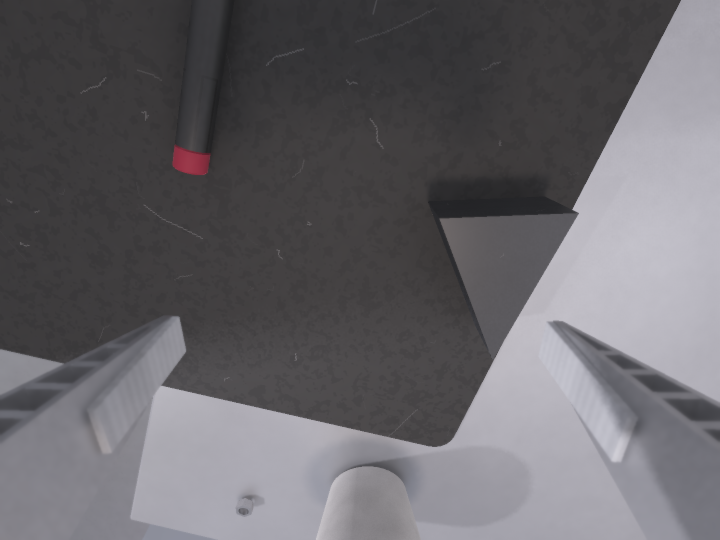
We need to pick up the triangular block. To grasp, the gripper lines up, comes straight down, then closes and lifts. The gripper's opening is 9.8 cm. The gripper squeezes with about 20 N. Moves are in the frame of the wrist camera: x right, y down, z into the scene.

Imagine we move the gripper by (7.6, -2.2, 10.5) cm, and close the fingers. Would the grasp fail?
No
